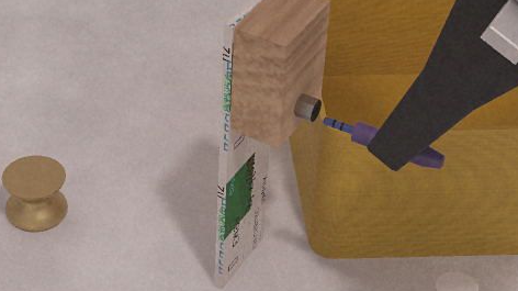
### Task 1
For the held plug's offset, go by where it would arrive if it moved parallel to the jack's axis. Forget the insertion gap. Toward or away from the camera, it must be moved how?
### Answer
Toward the camera
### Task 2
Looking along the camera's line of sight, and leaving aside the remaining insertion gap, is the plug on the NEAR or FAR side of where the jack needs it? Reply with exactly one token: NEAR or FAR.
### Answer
FAR
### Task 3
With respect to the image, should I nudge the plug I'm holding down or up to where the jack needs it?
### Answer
up
